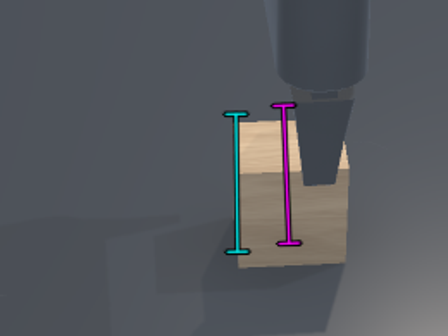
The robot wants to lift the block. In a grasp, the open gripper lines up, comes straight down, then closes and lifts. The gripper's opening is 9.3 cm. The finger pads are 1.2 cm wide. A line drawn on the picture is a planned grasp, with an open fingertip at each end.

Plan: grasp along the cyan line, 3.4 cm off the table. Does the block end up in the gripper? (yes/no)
yes
